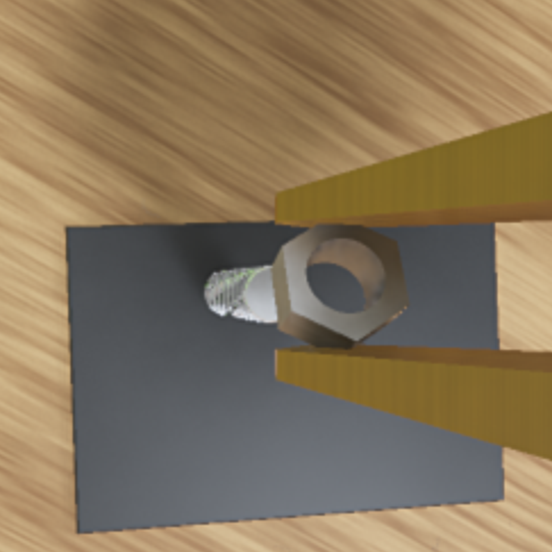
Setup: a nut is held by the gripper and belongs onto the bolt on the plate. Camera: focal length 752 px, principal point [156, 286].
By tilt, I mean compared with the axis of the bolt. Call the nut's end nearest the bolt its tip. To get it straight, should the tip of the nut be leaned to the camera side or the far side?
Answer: Lean it 4° to the camera side.

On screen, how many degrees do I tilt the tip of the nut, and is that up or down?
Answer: 21°, up

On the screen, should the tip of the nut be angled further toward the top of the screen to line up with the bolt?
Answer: Yes

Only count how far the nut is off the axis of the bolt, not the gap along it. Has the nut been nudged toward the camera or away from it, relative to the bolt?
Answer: Away from it

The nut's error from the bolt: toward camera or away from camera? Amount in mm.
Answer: Away from camera, 2.4 mm.
